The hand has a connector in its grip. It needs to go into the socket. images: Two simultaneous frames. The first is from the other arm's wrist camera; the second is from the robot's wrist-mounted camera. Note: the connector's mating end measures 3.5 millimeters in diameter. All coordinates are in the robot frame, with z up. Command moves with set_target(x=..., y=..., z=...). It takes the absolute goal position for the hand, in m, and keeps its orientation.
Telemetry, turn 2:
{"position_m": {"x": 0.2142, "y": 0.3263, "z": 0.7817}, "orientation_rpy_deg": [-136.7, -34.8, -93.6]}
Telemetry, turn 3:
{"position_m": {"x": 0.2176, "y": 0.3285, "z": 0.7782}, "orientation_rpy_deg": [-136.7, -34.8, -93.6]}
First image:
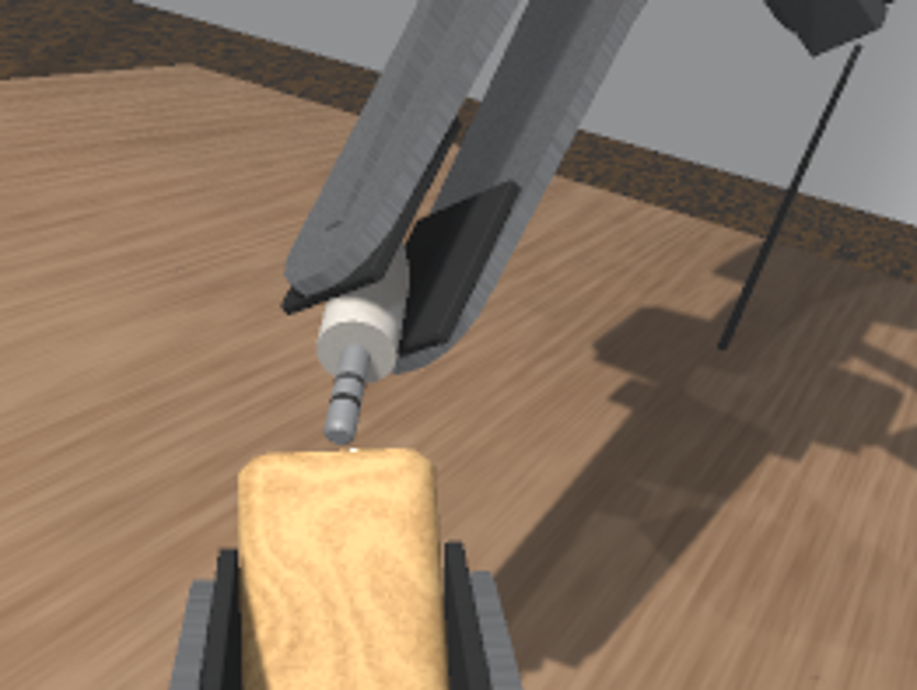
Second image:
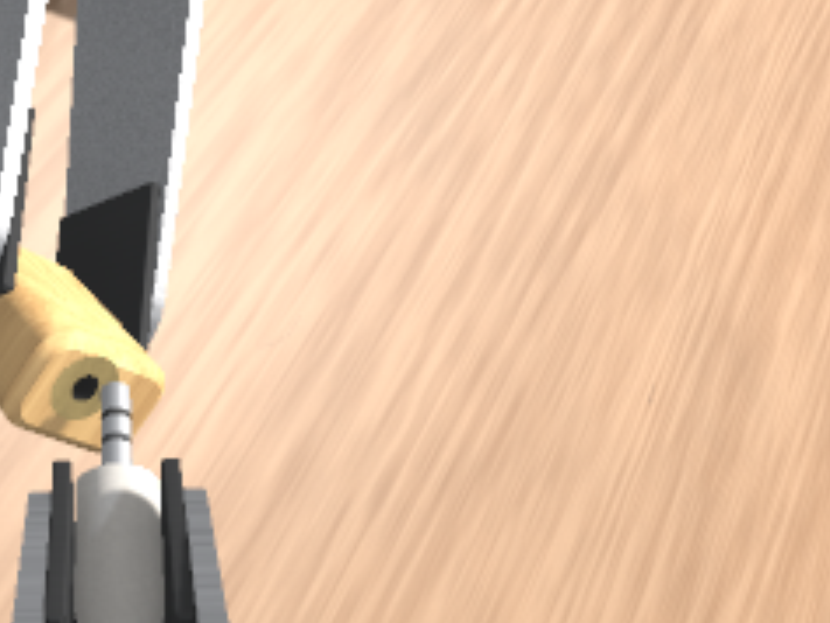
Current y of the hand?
0.3285
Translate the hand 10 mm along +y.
set_target(x=0.2176, y=0.3385, z=0.7782)
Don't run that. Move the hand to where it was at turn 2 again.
set_target(x=0.2142, y=0.3263, z=0.7817)
